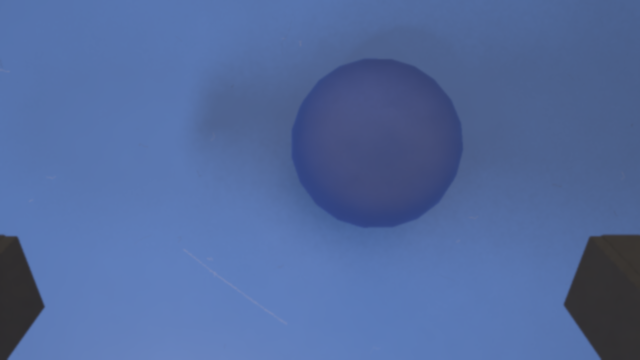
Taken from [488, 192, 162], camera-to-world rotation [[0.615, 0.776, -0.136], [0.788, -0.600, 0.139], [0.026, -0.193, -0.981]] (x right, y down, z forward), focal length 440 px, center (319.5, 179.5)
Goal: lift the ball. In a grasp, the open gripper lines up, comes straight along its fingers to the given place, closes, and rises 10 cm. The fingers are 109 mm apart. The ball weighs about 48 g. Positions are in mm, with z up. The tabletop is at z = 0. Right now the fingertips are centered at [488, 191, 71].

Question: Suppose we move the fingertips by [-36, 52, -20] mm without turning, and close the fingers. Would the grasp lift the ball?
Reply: No
